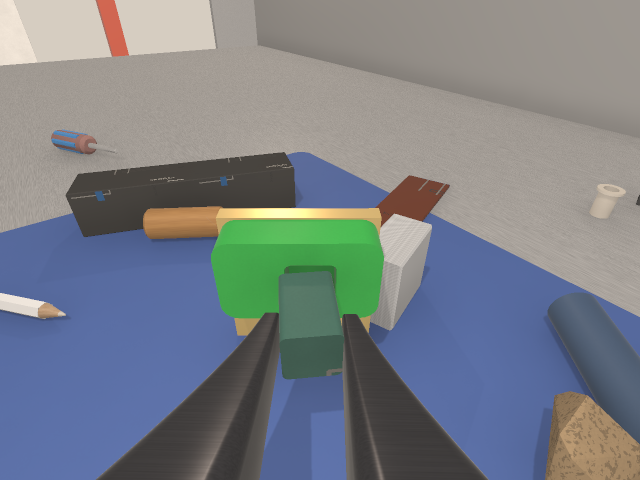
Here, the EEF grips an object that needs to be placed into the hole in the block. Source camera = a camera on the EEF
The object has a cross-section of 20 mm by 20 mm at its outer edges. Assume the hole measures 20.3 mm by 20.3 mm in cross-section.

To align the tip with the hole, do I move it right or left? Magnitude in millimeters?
2.0 mm right
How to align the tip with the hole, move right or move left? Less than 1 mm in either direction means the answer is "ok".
right
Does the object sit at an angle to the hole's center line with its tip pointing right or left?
left
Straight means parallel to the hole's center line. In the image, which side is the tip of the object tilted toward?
Left
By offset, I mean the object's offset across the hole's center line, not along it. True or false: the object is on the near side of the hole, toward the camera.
True
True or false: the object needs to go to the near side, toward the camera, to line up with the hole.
False
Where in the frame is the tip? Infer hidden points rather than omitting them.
(305, 292)
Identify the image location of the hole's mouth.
(310, 285)
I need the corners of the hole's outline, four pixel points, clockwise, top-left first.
(284, 266), (336, 266), (335, 303), (287, 304)
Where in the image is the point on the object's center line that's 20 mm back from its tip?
(309, 332)
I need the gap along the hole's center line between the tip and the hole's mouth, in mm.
6.9
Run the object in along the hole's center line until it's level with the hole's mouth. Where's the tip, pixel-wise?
(305, 280)
